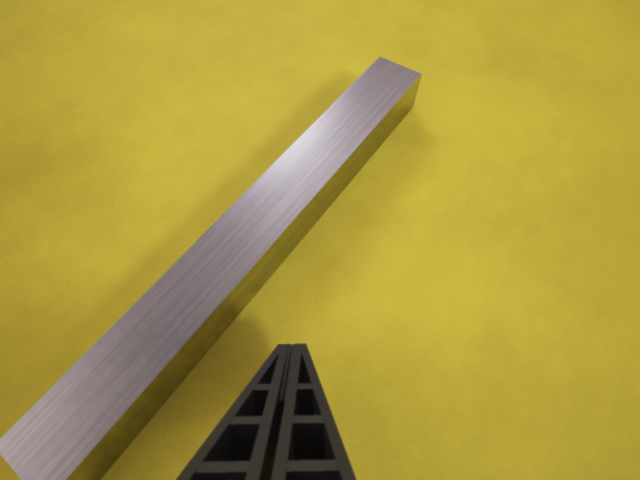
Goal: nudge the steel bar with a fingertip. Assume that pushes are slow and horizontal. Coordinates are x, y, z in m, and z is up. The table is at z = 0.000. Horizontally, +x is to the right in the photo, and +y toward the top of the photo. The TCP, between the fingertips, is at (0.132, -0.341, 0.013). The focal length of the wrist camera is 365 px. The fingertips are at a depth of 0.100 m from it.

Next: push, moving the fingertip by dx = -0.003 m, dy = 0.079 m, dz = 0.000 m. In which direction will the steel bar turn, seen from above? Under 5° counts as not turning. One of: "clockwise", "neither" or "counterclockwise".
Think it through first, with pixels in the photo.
The push goes from (293, 372) to (292, 153).
In the photo, it goes mostly up.
The center of mass is at (267, 224). Projected to the push's height, it's at (265, 218).
The push's line passes right of the center of mass.
Pushing up, right of the center of mass, turns it counterclockwise.
Answer: counterclockwise

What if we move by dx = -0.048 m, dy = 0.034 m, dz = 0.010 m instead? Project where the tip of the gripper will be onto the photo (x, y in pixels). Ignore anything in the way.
(134, 247)

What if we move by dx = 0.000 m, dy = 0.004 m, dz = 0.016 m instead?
(288, 344)
